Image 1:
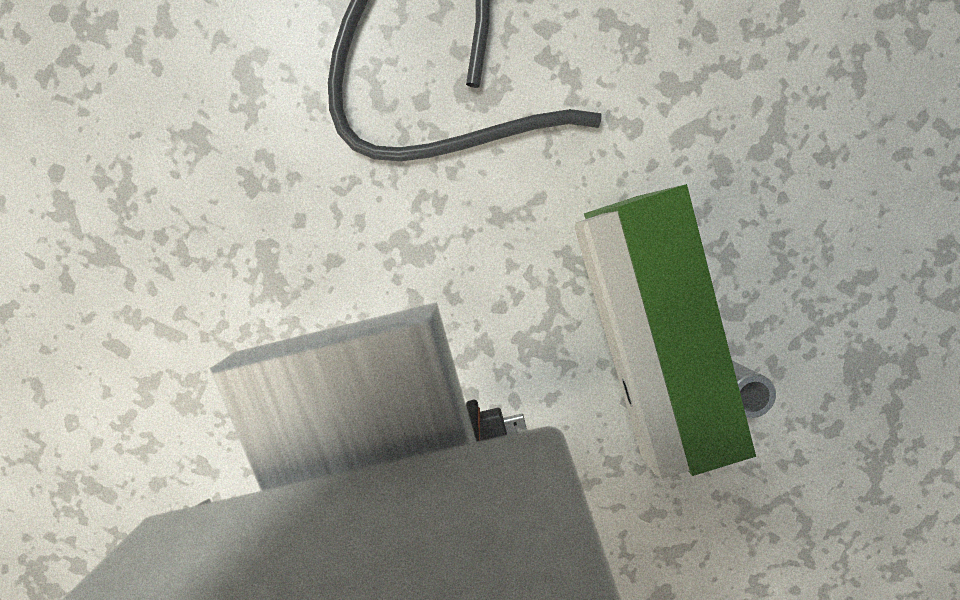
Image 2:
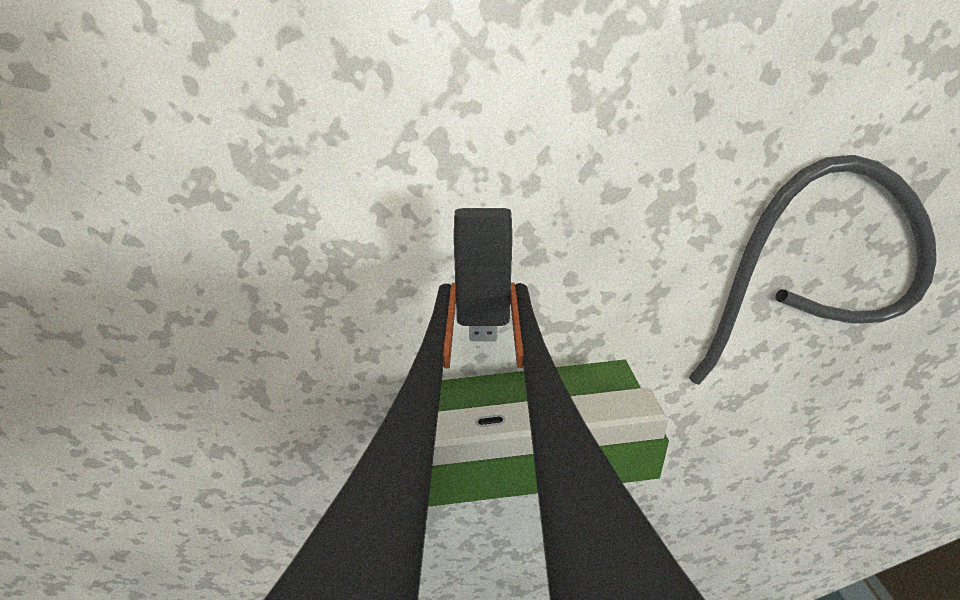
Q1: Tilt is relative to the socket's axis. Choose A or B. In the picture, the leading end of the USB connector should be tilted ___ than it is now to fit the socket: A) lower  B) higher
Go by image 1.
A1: B
